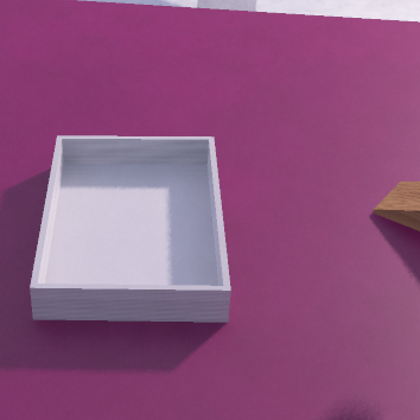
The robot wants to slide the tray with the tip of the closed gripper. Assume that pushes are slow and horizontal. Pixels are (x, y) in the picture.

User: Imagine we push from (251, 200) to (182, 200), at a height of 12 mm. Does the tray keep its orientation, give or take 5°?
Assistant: No
